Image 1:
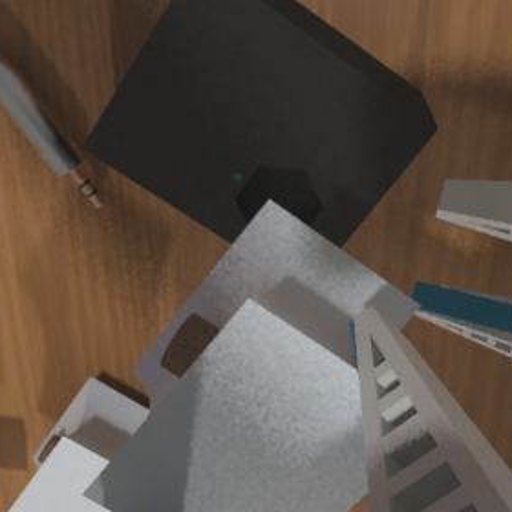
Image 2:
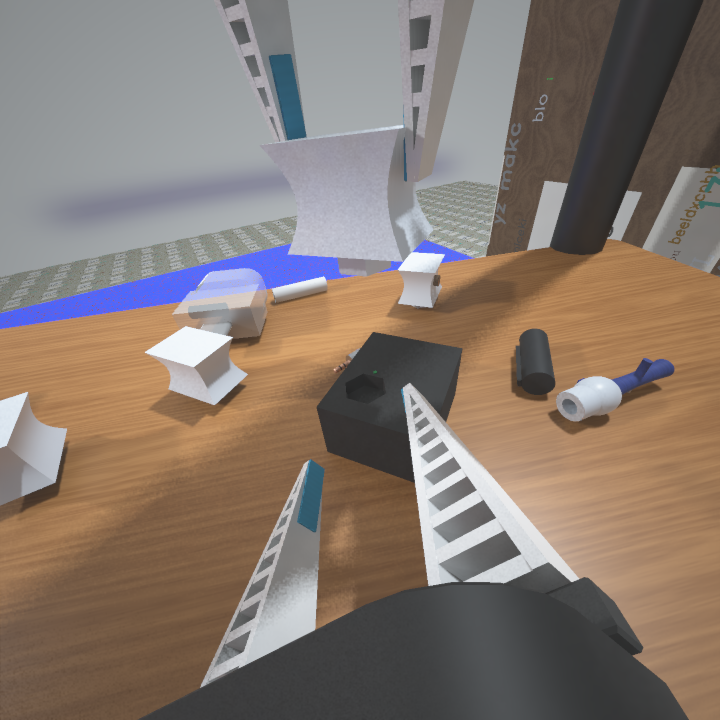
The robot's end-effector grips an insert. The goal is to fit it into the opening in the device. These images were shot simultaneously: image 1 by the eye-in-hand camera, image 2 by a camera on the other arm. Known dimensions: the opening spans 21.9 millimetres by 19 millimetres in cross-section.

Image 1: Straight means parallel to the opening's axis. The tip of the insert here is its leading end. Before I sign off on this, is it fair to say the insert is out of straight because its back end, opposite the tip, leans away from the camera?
Yes
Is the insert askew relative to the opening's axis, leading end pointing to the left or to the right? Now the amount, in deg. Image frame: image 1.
1° right
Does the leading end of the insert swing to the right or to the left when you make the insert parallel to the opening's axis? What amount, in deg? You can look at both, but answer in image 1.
1° left
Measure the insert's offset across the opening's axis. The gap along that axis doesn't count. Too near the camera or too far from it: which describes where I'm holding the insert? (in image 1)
Too near the camera.
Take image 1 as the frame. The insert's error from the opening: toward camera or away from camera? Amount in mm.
Toward camera, 4.0 mm.
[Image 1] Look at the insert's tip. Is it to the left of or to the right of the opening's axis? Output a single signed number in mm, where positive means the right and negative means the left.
1.7
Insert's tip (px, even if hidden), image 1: (274, 313)
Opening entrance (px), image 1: (279, 203)
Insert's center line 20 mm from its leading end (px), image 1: (264, 380)
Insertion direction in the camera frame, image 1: [0.05, -0.43, 0.90]
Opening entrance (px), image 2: (365, 387)
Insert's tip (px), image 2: (364, 266)
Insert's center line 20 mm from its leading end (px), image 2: (357, 204)
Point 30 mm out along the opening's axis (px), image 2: (360, 336)
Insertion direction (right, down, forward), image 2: [0.07, 0.77, 0.64]
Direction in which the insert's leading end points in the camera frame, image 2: [0.11, 0.78, 0.62]
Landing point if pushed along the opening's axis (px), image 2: (373, 389)
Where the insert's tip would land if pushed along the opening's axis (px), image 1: (287, 189)
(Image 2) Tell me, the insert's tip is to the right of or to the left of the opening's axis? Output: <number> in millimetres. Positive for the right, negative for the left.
4.0
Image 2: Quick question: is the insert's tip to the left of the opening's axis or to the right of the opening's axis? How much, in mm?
4.0 mm right
